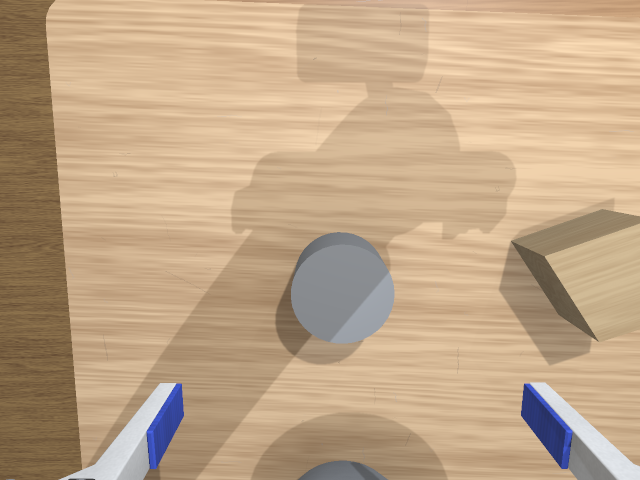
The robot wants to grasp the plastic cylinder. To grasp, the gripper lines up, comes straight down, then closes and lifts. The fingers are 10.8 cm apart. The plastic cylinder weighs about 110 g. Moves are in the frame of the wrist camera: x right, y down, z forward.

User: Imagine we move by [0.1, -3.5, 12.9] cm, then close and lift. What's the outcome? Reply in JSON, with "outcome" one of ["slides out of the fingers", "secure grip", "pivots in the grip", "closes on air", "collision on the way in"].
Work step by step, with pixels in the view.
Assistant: Open fingertips: [250, 265] and [424, 264]
Their height above the table: 2.7 cm
Way in: clear.
The fingers overlap it by 1.3 cm from their tips.
Width at the pads: 5.8 cm
Once gripped, the pads press on it about 20° from head-on.
Weight: about 110 g
Center of mass: [341, 285], 1.5 cm horizontally from the middle of where it's gripped
The pads can hold that.
Answer: {"outcome": "secure grip"}
